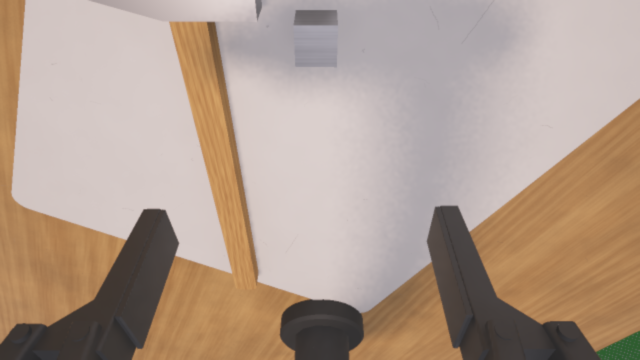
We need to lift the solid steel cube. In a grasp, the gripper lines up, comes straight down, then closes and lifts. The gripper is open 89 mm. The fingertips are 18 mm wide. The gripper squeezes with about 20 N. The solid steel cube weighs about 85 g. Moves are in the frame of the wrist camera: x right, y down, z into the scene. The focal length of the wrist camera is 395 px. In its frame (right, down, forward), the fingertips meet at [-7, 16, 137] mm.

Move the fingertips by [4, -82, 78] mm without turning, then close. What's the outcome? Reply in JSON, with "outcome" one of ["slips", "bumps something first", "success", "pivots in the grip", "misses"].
{"outcome": "success"}

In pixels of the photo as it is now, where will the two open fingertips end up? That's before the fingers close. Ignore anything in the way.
[234, 60] and [397, 56]

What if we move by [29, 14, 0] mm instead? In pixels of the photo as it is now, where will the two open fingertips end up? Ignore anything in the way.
[255, 267] and [514, 265]

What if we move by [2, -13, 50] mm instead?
[217, 187] and [406, 184]

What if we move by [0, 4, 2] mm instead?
[175, 238] and [428, 235]

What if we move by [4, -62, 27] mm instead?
[205, 69] and [421, 65]
